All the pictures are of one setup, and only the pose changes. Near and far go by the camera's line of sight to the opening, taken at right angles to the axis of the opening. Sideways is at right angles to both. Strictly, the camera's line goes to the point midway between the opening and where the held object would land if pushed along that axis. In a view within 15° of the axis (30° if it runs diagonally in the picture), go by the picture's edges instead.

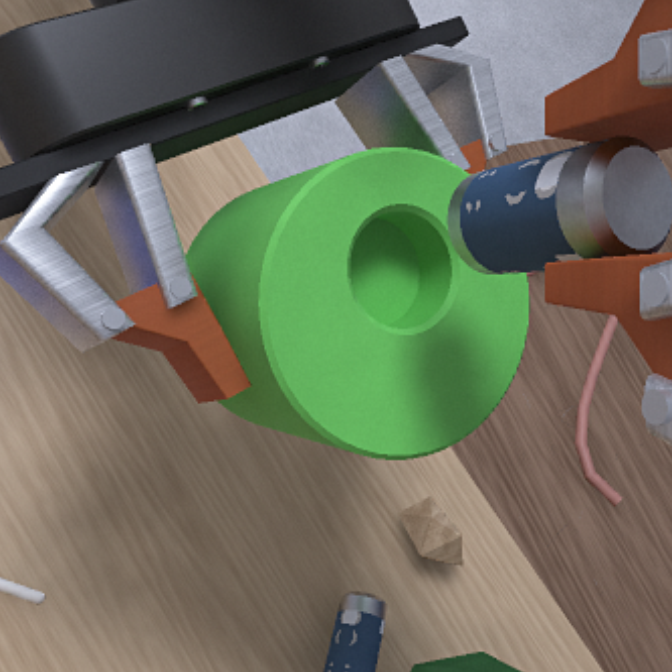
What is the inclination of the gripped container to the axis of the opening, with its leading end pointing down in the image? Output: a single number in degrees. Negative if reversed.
0
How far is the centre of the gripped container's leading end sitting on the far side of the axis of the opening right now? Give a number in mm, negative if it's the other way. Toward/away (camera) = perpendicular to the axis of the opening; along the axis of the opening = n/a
+1.4
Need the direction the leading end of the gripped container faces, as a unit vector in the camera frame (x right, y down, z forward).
[-0.56, 0.02, 0.83]

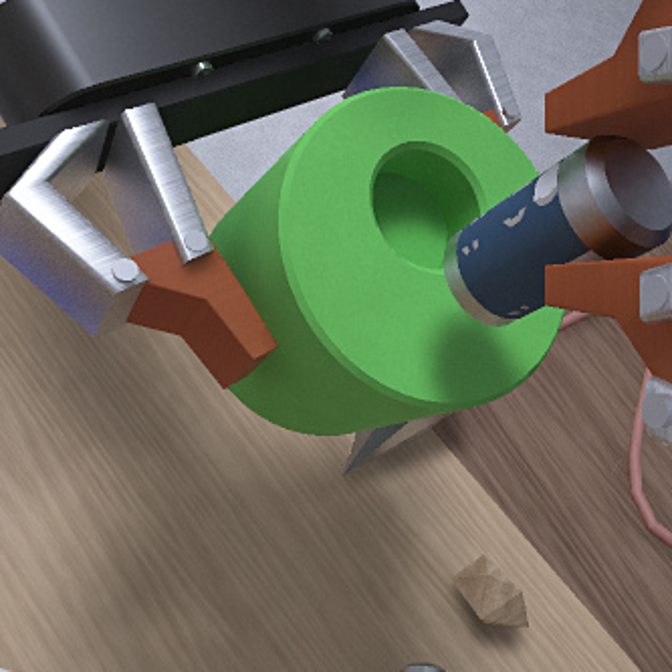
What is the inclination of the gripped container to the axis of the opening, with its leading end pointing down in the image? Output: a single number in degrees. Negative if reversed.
+5
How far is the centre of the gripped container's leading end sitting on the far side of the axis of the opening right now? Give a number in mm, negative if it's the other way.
-9.3
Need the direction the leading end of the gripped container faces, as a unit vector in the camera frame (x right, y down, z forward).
[-0.59, 0.36, 0.72]

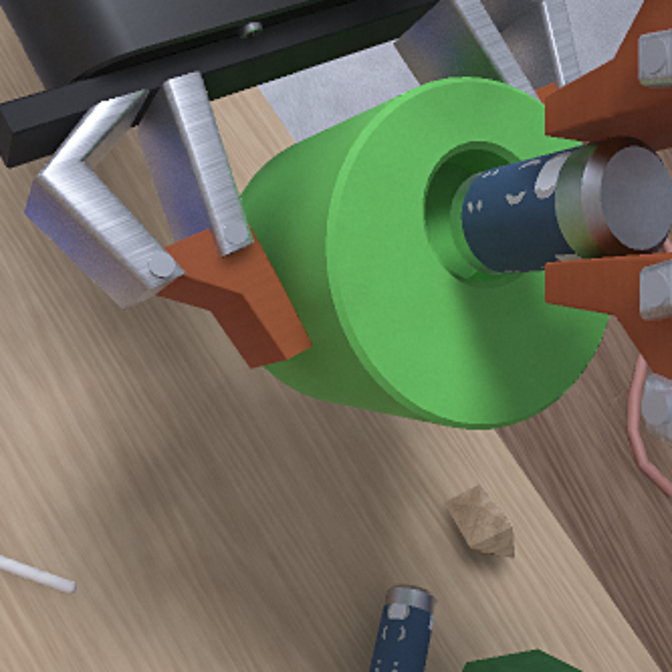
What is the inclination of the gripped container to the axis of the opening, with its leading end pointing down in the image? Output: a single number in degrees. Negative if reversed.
0
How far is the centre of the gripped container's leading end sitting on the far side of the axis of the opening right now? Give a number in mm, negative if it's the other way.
-1.7
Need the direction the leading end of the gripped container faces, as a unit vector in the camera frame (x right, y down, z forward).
[-0.54, 0.02, 0.84]
